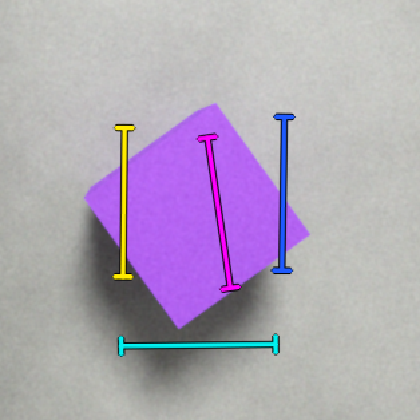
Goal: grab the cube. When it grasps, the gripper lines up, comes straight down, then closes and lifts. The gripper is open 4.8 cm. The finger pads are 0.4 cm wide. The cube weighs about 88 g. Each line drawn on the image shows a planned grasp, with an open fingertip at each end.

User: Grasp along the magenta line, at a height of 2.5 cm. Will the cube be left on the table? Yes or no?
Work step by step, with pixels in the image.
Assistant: Open fingertips: (207, 137) and (230, 288)
Way in: a finger hits the cube at (211, 138).
Answer: Yes
